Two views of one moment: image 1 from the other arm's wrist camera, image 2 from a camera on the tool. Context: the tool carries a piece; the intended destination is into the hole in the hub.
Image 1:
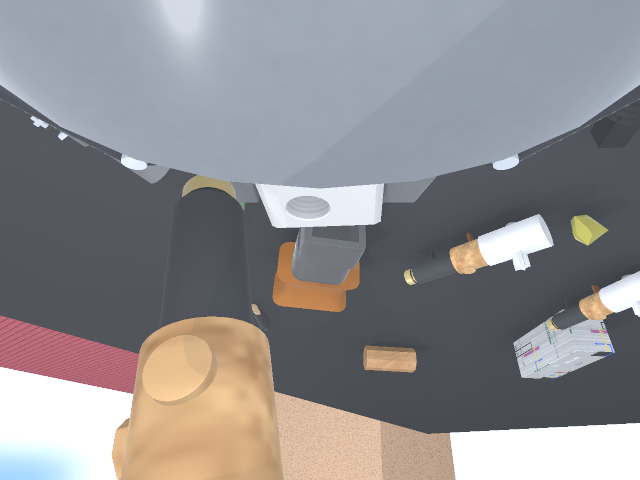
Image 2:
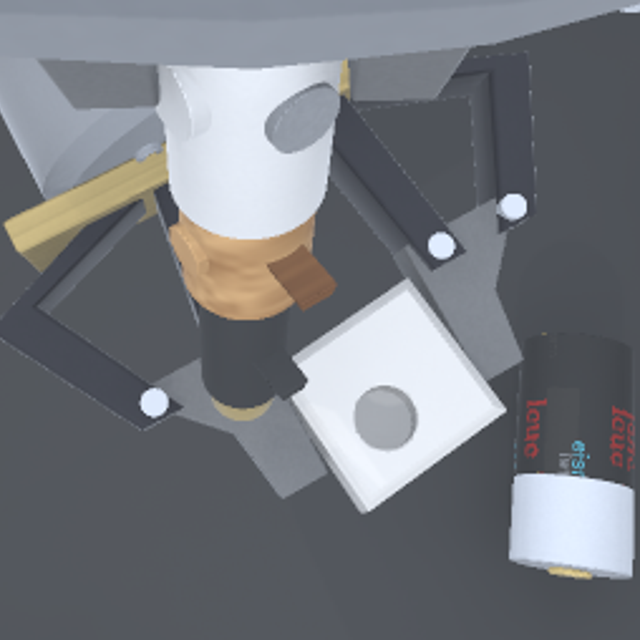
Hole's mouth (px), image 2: (385,417)
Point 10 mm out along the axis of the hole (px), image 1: (306,246)
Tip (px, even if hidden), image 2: (242,393)
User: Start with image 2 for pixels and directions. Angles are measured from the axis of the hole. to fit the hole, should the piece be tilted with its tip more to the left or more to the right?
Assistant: right
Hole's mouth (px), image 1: (308,208)
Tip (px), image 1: (209,193)
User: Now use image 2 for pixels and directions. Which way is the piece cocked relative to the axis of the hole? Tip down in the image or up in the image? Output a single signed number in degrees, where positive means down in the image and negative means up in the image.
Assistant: 21
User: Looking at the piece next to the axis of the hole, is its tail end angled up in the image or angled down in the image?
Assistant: Up
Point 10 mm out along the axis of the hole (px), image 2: (393,410)
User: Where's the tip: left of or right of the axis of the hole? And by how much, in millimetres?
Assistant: Left, 24 mm
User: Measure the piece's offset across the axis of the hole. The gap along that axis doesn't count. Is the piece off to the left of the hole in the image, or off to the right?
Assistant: It's off to the left.
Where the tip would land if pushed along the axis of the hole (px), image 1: (213,171)
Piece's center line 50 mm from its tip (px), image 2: (247,196)
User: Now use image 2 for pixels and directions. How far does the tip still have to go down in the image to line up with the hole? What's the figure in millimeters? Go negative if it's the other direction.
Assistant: 3
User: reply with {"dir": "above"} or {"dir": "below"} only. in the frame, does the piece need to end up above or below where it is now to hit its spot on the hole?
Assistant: {"dir": "below"}
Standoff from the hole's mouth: 6 mm
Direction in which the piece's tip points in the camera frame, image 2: [-0.03, 0.63, 0.77]
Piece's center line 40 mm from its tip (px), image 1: (206,385)
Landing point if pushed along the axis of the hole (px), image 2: (243,397)
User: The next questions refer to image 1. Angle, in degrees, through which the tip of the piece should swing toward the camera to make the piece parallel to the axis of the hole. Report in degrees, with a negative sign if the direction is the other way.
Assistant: 19
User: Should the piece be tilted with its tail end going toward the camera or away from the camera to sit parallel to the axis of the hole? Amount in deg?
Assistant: Away, 19 degrees
